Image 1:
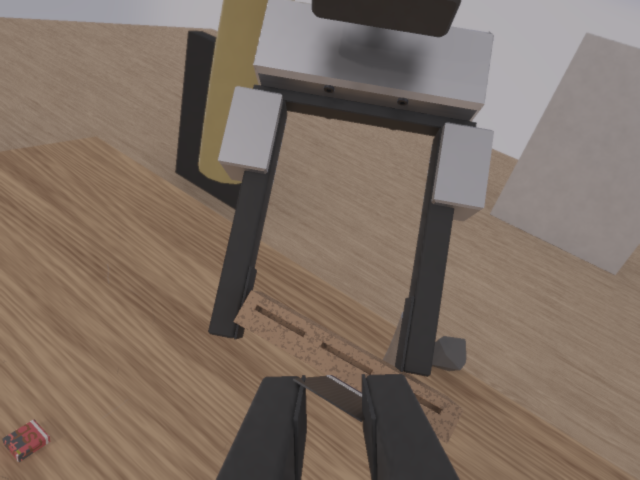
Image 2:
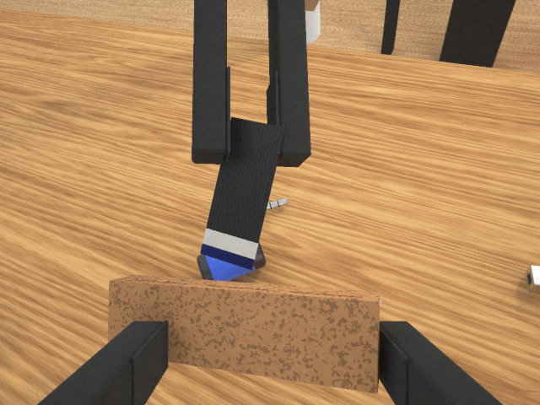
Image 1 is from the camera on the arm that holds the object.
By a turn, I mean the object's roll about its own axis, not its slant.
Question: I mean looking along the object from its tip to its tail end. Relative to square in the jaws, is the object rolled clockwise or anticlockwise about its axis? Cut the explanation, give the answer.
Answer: Anticlockwise
